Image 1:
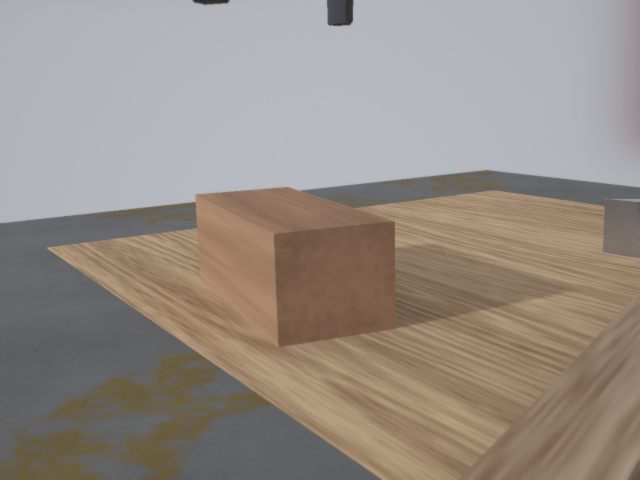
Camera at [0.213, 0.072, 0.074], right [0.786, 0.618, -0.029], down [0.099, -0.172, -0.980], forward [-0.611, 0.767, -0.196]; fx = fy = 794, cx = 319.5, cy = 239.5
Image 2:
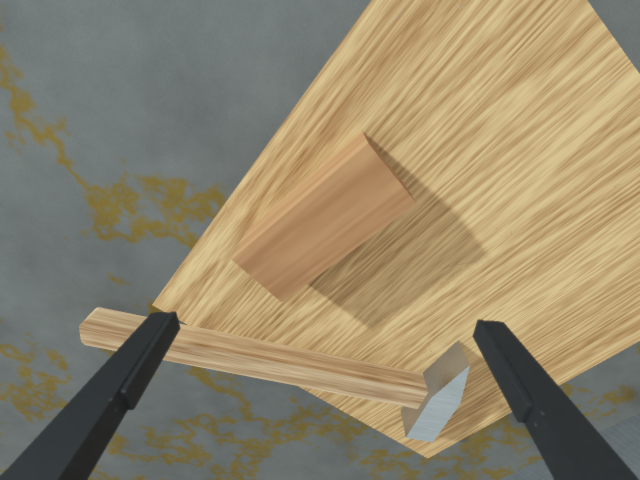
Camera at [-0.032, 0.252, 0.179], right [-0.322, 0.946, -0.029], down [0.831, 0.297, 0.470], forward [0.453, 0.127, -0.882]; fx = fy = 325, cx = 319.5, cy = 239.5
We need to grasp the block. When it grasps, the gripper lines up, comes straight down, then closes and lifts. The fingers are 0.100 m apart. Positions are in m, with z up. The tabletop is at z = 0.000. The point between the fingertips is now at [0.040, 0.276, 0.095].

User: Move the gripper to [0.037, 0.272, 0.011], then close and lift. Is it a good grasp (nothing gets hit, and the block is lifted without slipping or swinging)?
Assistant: Yes.

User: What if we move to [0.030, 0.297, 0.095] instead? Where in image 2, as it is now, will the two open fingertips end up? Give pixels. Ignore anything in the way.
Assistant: [246, 313] and [548, 321]

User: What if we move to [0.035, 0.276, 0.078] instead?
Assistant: [198, 280] and [464, 286]
